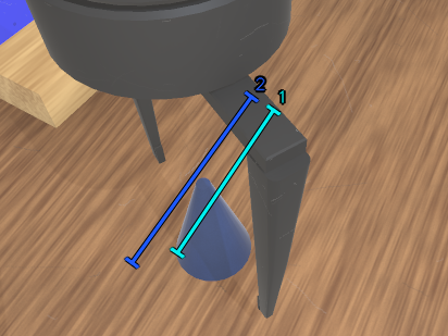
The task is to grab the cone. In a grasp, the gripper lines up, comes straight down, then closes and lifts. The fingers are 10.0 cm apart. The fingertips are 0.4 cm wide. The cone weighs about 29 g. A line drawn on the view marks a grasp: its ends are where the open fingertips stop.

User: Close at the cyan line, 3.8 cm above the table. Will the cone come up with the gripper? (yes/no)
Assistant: yes
